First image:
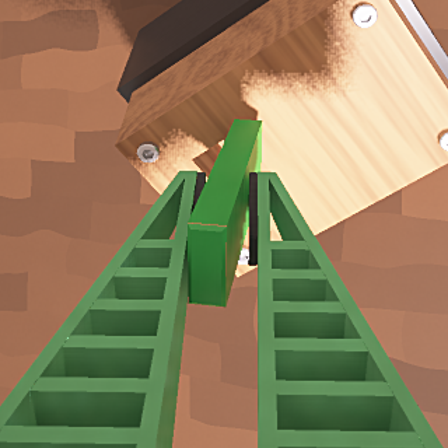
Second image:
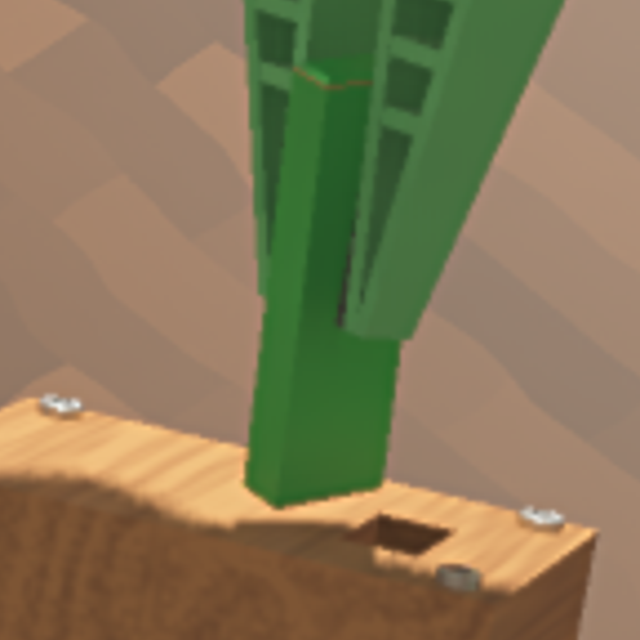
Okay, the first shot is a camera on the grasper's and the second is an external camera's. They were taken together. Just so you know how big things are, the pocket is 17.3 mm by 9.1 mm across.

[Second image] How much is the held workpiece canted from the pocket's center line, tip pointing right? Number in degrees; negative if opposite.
3
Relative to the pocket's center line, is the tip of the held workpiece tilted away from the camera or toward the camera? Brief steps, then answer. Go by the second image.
If it were straight, the held workpiece would be seen about 78° from end-on
It's seen about 66° from end-on
Its rear end leans 78 - 66 = 12° toward the camera, so its tip points away from the camera
Answer: away
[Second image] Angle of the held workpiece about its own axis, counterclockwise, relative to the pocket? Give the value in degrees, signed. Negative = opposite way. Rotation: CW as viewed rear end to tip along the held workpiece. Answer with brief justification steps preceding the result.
Across its tip, its midline runs from (263, 501) to (360, 482)
Matched to the pocket, that would run from (293, 513) to (330, 470)
So it's rolled about 36° clockwise
Answer: -36
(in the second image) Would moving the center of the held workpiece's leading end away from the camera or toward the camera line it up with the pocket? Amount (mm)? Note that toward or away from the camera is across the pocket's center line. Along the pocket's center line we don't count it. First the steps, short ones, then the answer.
The second image: tip at (312, 492), pocket at (398, 534)
The first image: tip at (248, 149), pocket at (229, 175)
Let g be the gap along the axis, d the offset away from the second image's camera, and s the offset to the right in the second image
s ≈ -9.9 mm
In the second image it looks 2.8 mm out along the axis: 0.98 g + 0.21 d = 2.8
In the first image it looks 3.7 mm across the axis (right is positive): 0.8 d - 0.61 s = 3.7
Solving: g = 3.5 mm, d = -2.9 mm
Answer: away, 2.9 mm
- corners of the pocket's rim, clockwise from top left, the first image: (191, 159), (223, 139), (267, 191), (236, 209)
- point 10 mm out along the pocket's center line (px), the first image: (228, 201)
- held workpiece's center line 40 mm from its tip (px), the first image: (216, 240)
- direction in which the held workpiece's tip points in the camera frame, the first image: [0.14, -0.30, 0.94]
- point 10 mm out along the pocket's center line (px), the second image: (415, 444)
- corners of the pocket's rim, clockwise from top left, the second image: (336, 538), (379, 512), (458, 531), (417, 557)
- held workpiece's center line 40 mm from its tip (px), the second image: (356, 141)
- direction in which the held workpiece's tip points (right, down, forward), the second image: [-0.14, 0.92, 0.36]
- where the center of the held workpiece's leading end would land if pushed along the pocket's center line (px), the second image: (306, 524)
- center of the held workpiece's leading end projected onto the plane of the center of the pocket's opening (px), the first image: (248, 141)
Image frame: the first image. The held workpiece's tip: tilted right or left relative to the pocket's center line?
right
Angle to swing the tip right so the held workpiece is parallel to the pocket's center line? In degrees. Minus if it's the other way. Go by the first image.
-8
